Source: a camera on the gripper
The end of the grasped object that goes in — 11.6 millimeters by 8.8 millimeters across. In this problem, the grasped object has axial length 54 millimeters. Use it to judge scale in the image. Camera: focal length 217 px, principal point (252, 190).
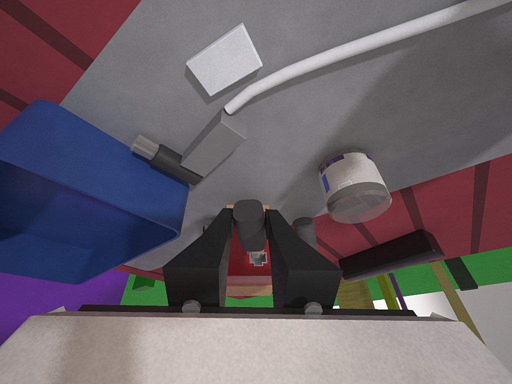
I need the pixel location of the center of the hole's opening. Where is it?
(258, 257)
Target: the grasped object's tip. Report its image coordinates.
(255, 250)
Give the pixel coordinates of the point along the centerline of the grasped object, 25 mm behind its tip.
(252, 234)
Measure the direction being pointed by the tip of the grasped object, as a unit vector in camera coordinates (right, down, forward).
[0.09, 0.61, 0.79]
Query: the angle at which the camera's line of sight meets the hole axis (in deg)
21.0
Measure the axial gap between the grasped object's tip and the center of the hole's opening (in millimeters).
17
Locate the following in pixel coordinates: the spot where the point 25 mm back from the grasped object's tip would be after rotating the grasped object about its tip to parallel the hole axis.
(258, 234)
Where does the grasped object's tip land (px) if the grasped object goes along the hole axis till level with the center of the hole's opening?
(254, 259)
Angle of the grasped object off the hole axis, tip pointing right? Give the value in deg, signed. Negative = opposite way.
7.7
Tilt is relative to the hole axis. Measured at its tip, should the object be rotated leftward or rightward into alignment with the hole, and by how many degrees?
Leftward, 7.7°
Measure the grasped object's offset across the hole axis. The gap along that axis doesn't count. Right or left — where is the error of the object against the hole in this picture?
Left
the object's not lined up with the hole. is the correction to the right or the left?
to the right
